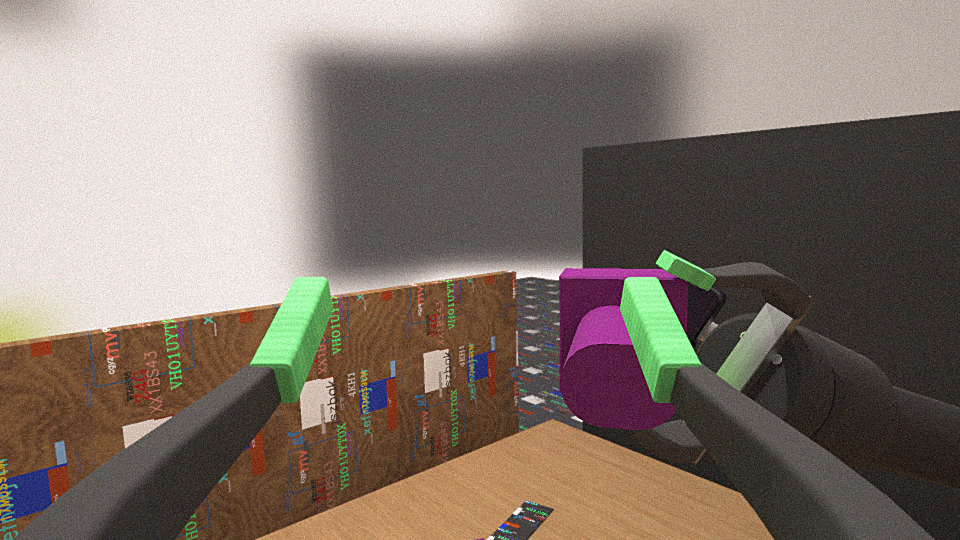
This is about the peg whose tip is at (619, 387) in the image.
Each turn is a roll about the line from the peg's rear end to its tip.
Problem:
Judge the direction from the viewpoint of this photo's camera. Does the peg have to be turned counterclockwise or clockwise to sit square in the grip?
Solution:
clockwise

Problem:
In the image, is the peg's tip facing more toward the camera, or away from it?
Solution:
toward

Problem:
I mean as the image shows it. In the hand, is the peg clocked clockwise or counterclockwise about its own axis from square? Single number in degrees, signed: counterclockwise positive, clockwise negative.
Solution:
30

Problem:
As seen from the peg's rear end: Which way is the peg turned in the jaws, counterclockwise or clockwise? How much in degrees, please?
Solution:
clockwise, 30°
